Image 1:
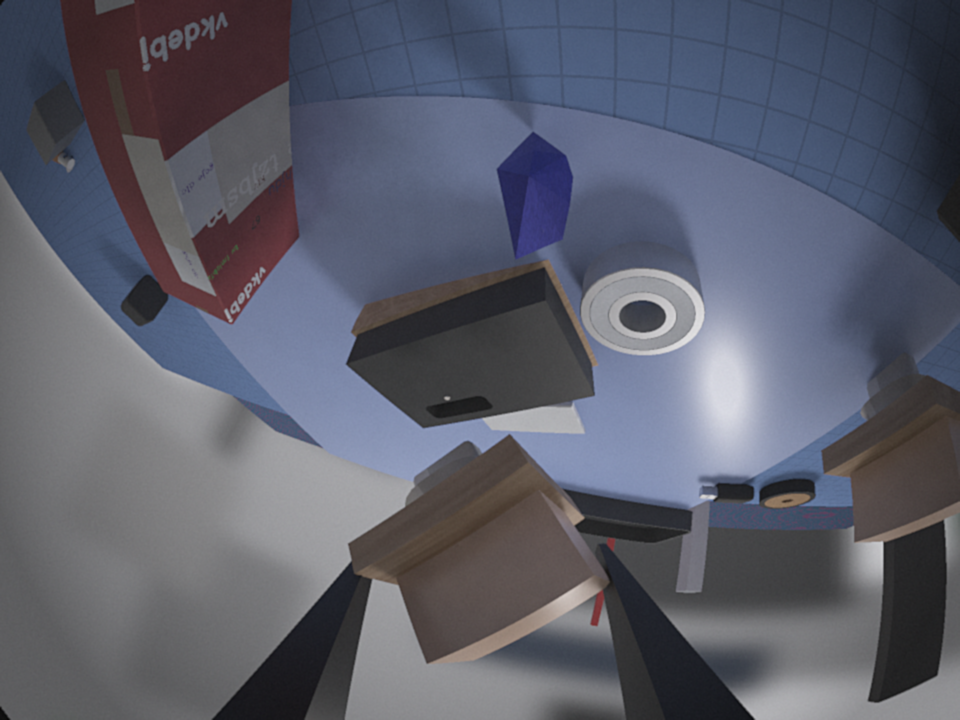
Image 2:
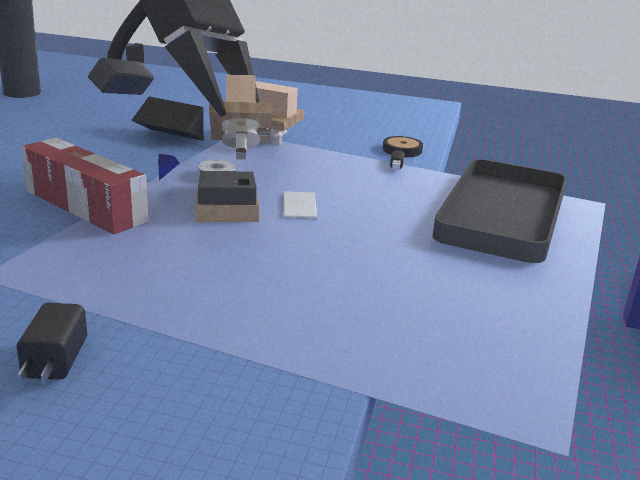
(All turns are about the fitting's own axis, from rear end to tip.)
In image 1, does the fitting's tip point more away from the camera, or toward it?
Away
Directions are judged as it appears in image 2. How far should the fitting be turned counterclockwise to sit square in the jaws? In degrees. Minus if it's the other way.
+30
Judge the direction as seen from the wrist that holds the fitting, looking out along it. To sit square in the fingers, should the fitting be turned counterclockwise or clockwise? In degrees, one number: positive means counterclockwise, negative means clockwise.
-30
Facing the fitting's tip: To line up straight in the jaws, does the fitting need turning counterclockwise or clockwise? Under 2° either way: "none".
Counterclockwise
